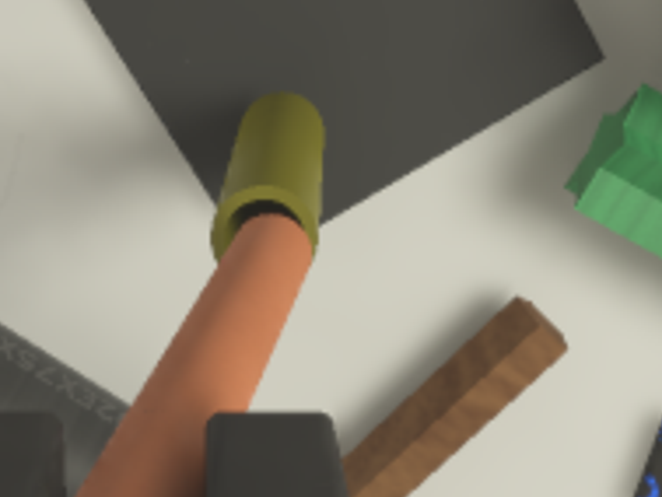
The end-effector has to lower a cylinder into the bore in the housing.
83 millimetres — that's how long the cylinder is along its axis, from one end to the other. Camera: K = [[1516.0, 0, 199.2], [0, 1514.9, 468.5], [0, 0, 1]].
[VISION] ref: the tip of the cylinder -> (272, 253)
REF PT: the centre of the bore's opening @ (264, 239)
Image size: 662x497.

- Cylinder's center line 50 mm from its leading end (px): (190, 410)
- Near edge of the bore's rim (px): (270, 199)
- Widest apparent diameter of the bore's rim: 82 px
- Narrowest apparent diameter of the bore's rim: 79 px
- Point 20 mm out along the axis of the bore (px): (256, 286)
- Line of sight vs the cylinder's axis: 19°
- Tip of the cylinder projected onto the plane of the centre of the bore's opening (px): (275, 232)
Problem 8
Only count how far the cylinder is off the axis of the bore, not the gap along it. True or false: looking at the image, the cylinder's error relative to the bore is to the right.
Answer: True
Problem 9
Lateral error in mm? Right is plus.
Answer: 1.3 mm
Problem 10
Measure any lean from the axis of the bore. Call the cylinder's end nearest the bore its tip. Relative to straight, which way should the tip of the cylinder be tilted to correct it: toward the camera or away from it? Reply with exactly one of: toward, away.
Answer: away
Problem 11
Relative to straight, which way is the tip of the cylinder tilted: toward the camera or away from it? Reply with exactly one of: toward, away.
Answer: toward
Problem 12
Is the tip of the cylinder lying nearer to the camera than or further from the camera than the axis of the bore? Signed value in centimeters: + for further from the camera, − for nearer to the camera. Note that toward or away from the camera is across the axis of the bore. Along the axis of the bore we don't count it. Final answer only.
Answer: -0.11
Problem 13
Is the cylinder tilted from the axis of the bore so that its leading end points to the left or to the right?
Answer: Right
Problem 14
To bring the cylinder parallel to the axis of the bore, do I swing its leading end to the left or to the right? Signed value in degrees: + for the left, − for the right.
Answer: 6
